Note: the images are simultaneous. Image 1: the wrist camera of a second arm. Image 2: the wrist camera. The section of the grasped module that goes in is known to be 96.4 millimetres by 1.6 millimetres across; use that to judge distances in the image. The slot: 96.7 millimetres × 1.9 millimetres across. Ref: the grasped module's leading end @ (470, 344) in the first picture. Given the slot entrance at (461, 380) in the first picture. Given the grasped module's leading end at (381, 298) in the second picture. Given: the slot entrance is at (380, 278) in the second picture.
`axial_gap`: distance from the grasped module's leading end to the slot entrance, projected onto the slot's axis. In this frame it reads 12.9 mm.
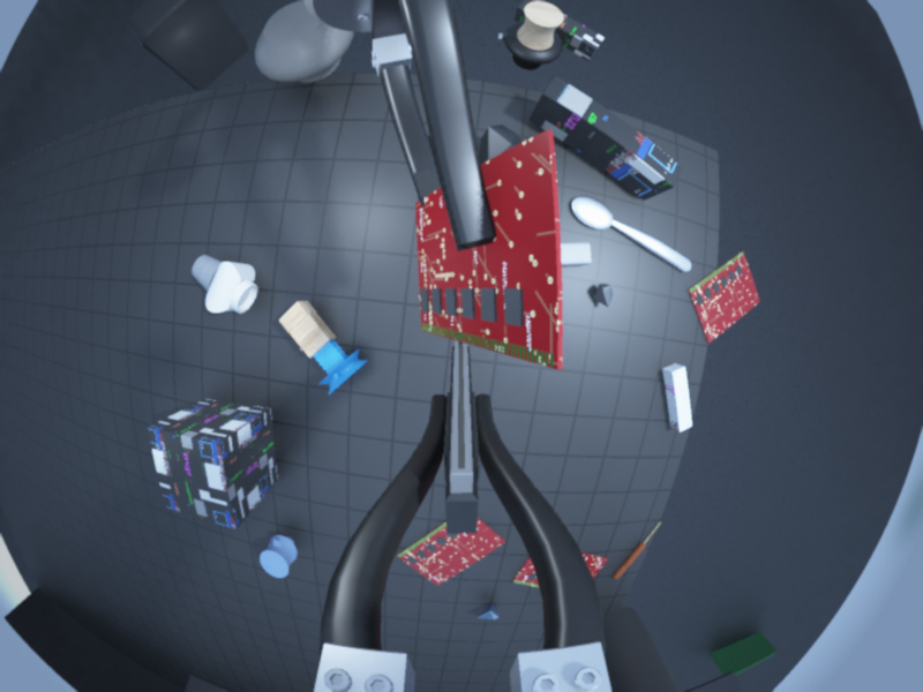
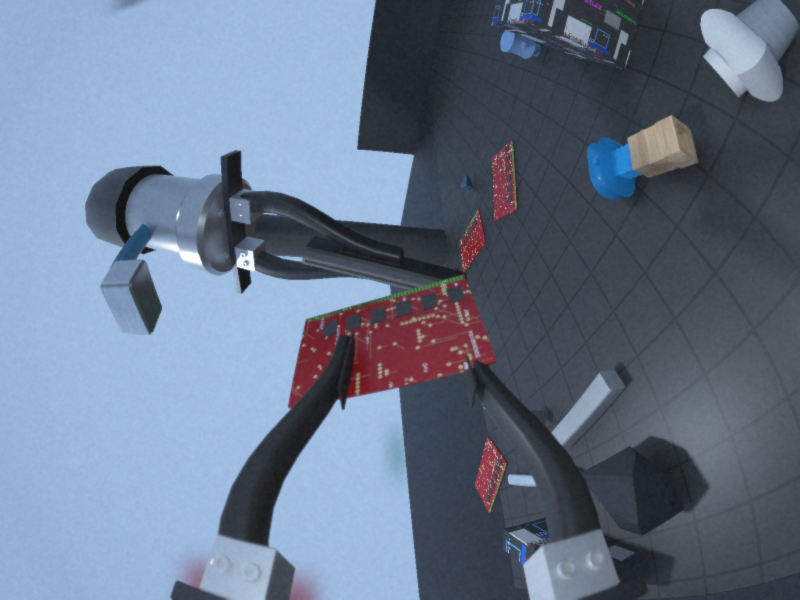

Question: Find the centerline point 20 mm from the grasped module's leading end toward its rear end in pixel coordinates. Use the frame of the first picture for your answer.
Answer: (468, 289)
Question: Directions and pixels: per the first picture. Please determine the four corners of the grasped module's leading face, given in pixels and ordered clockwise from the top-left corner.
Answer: (423, 331), (426, 331), (556, 367), (551, 368)
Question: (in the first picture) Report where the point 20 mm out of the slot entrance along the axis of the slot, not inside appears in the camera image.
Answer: (460, 329)
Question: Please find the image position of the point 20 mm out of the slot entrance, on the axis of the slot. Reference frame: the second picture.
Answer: (372, 299)
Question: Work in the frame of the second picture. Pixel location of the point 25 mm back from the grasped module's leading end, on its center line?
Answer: (382, 329)
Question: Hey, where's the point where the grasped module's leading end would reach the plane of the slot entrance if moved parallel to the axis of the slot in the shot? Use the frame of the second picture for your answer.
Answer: (385, 285)
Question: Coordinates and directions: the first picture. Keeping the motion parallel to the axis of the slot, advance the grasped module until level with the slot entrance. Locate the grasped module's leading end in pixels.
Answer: (470, 375)
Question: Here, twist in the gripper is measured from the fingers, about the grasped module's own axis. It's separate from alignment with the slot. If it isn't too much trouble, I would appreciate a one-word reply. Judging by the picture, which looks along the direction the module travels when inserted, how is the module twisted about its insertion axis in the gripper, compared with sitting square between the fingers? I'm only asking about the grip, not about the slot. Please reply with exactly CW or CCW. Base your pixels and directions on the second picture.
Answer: CCW
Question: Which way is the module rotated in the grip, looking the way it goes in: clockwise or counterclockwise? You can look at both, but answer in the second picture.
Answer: counterclockwise
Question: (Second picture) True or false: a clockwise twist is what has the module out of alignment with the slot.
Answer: False
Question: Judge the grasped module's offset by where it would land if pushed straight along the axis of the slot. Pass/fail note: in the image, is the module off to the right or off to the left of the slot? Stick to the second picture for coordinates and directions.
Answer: Off to the right
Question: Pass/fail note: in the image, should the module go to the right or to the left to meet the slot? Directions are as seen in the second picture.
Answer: To the left
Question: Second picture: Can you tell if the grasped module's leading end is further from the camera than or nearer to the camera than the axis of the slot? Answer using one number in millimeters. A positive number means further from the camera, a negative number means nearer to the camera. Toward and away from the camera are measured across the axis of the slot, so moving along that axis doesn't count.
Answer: +3.0
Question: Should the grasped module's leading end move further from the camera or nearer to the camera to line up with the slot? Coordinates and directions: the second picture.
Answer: Nearer
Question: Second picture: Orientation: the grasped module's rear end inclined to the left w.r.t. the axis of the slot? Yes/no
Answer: No
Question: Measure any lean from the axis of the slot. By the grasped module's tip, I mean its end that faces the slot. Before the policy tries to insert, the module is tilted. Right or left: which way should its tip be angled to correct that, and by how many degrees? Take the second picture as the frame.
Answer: Right, 13 degrees
